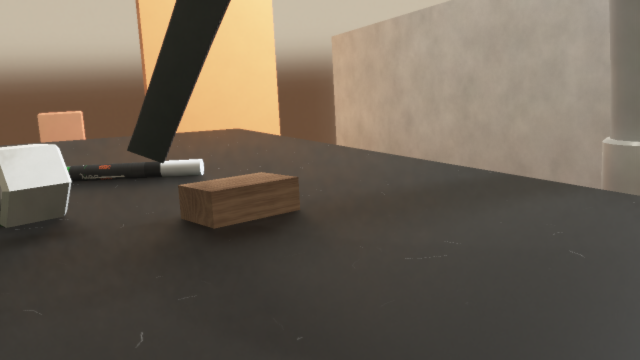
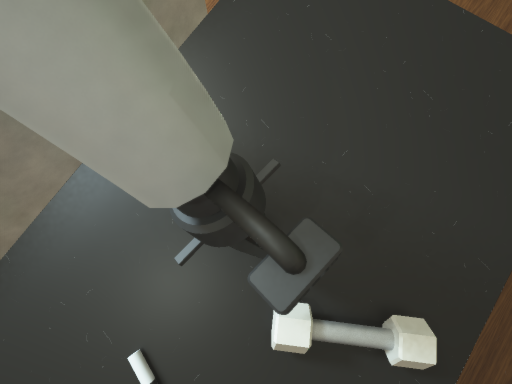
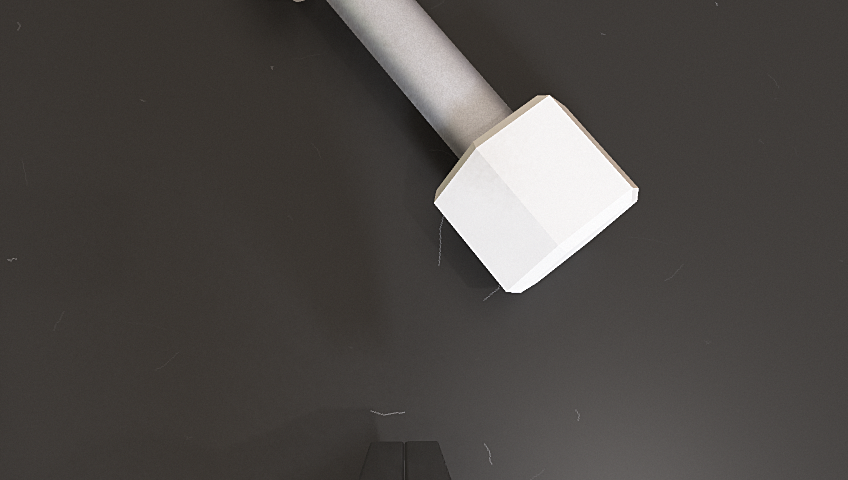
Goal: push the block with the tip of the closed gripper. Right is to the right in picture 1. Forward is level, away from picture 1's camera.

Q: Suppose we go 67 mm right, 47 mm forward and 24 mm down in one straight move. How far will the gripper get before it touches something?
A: About 55 mm
